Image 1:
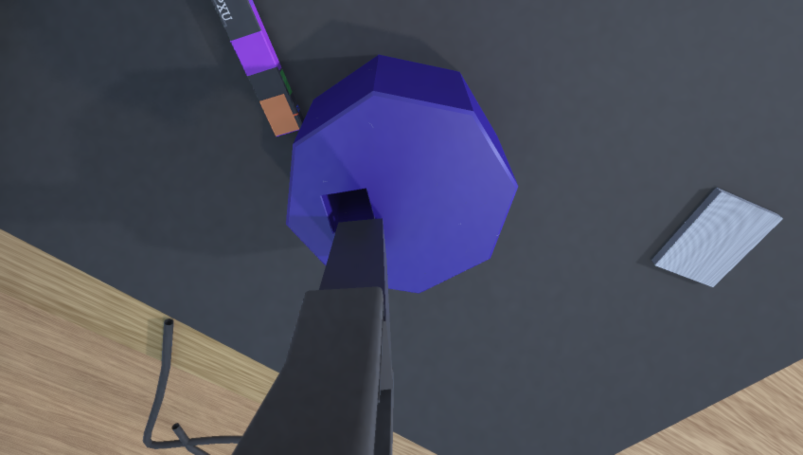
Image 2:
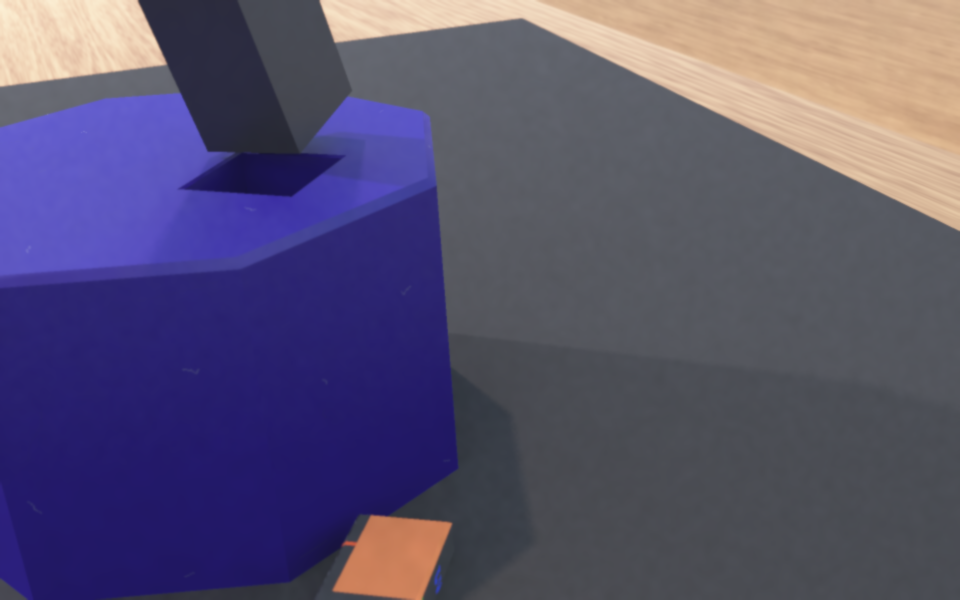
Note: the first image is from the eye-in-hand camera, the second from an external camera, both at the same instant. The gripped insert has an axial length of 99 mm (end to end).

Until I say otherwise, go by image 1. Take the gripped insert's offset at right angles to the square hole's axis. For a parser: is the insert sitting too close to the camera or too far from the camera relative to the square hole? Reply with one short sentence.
It is too far from the camera.
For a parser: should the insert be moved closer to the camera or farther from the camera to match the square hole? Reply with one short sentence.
It should be moved closer to the camera.
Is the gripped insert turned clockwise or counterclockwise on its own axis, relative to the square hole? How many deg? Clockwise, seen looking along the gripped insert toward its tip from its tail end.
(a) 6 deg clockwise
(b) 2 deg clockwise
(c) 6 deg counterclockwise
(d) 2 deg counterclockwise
a
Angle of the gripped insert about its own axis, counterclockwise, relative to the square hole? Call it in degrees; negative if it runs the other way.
-6
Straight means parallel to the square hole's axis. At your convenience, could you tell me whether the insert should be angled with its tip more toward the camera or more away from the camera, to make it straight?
Toward
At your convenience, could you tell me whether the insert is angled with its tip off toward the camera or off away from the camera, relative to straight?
Away
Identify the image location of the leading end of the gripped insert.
(362, 241)
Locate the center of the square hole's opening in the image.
(349, 211)
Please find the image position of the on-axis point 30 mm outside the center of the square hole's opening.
(342, 251)
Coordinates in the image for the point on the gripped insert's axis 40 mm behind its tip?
(359, 274)
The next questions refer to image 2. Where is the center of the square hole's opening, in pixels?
(264, 171)
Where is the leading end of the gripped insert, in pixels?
(280, 120)
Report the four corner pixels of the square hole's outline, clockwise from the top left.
(181, 188), (241, 150), (343, 155), (290, 195)
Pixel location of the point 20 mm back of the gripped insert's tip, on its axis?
(240, 22)
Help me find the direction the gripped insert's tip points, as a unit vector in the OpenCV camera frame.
[0.24, 0.75, 0.61]
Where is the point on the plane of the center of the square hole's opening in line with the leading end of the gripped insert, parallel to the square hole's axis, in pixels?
(284, 146)
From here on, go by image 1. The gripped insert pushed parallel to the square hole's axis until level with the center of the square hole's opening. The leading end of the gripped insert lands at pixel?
(363, 235)
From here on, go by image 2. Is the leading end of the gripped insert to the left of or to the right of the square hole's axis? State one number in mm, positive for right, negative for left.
4.0
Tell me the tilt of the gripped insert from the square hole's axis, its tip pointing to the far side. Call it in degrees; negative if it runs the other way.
12
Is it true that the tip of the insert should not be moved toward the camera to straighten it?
No
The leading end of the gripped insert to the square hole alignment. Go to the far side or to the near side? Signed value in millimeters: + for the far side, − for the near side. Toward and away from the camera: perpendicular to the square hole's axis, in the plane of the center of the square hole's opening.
-13.7
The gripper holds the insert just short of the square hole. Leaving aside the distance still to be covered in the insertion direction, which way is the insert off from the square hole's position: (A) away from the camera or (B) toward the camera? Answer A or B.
A
